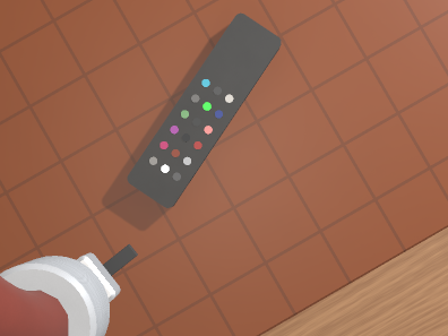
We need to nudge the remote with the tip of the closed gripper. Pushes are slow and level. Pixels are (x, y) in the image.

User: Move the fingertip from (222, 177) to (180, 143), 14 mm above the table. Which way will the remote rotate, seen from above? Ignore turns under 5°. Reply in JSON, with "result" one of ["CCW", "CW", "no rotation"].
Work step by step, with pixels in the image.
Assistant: In the image, it goes mostly left.
The center of mass is at (204, 111).
The push's line passes below the center of mass.
Pushing left, below the center of mass, turns it clockwise.
Answer: {"result": "CW"}
